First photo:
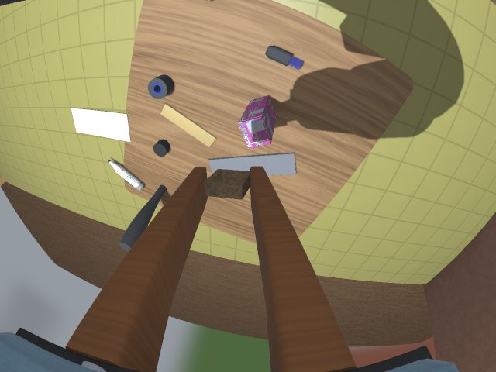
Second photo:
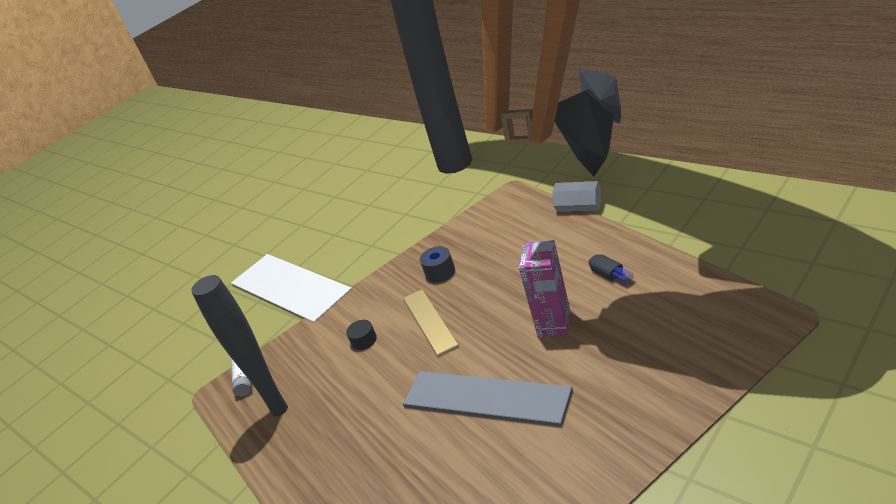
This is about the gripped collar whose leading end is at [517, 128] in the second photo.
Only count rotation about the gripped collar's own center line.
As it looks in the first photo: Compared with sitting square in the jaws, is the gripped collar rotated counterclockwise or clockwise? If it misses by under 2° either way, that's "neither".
Clockwise
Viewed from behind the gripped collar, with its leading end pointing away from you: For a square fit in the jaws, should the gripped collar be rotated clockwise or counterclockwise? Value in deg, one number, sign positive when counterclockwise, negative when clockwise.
15.6
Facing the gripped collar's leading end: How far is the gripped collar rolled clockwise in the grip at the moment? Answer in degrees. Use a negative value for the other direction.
-15.6
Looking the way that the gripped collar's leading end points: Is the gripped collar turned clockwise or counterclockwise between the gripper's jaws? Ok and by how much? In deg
Clockwise, 15.6°
